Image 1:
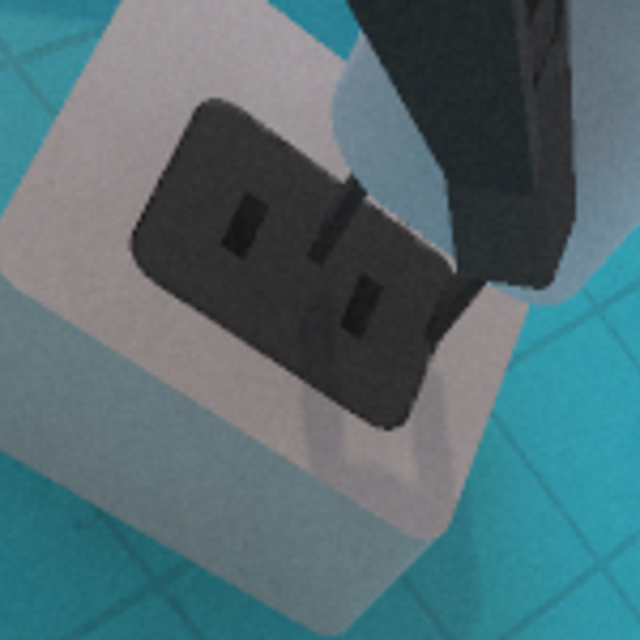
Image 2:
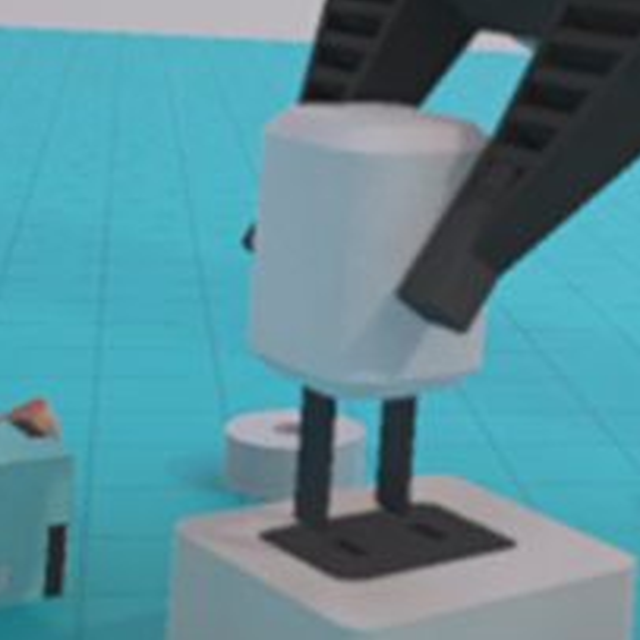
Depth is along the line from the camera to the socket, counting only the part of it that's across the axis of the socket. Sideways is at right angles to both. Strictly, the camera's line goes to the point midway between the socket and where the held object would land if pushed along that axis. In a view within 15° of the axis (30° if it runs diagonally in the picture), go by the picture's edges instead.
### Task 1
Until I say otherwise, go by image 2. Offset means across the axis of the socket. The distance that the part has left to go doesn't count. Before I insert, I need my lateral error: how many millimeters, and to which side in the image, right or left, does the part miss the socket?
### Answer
5.1 mm, left

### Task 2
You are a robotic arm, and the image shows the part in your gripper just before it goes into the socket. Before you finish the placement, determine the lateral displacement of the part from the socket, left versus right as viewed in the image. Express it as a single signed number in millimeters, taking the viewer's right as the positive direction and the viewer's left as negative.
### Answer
-5.1 mm

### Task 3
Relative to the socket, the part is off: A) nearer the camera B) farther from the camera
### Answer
A

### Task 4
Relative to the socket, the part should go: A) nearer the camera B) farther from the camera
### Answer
B
